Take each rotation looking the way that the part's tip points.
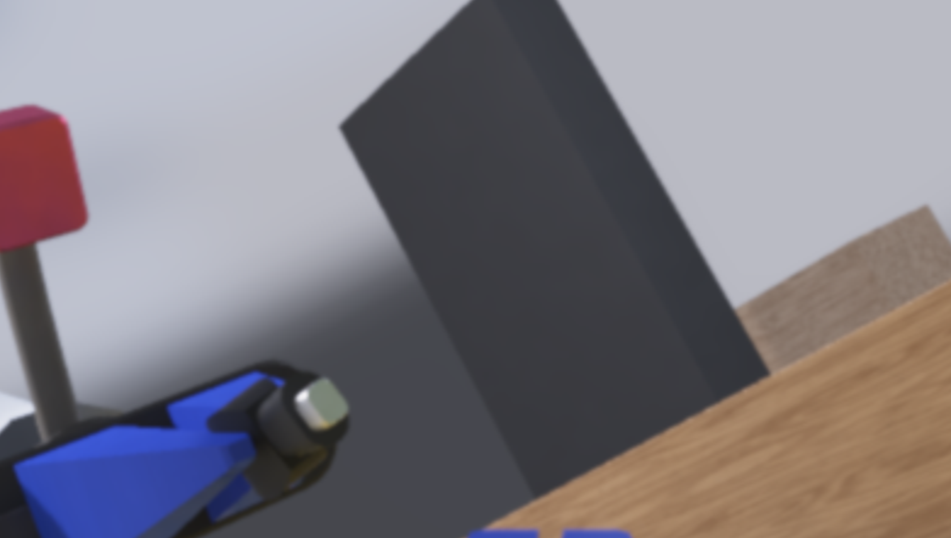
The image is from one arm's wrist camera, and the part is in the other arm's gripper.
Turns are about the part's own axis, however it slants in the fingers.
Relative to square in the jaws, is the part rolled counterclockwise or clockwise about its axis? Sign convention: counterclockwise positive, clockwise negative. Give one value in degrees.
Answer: -15
